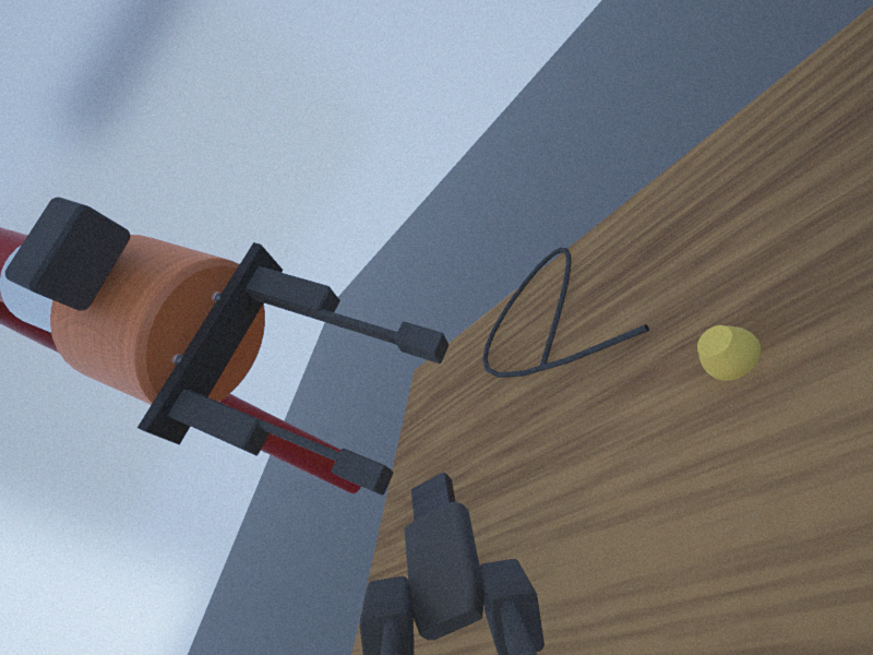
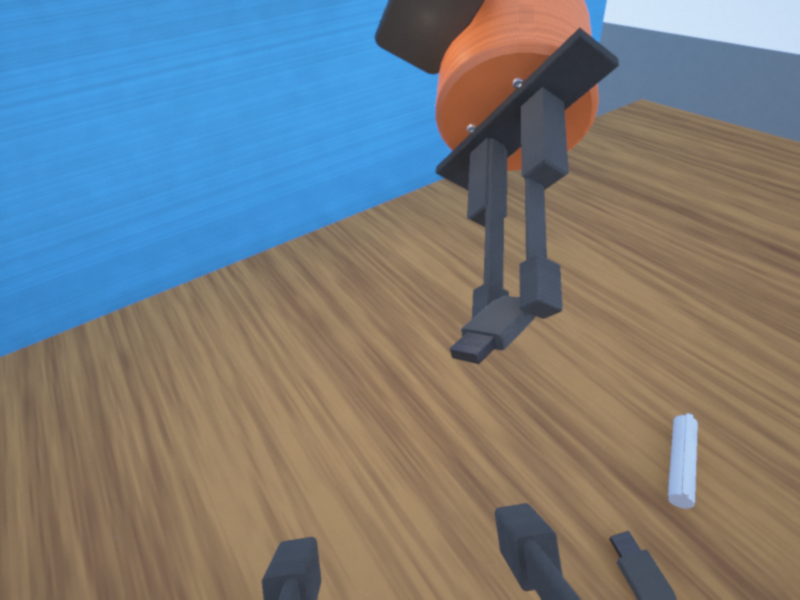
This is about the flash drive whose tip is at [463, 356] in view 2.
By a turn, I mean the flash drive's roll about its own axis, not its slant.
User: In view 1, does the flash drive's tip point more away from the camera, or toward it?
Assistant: away

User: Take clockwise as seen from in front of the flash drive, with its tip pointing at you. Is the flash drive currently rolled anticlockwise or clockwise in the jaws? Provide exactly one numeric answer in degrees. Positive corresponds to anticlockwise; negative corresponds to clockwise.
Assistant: -29

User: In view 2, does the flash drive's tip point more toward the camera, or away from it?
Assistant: toward

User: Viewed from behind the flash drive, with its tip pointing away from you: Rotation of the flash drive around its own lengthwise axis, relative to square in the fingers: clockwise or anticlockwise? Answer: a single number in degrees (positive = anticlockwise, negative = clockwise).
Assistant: 29
